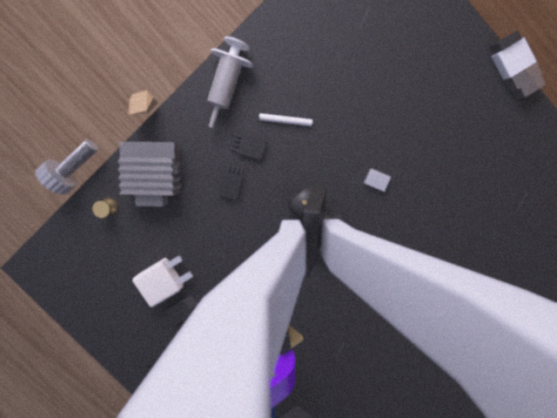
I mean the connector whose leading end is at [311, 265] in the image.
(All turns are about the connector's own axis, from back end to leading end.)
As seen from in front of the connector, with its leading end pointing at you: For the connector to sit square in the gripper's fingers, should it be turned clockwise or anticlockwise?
clockwise
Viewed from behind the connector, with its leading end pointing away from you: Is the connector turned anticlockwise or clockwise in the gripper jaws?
clockwise
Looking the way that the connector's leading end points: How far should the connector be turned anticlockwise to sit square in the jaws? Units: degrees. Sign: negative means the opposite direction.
16
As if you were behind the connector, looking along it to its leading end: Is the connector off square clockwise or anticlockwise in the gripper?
clockwise
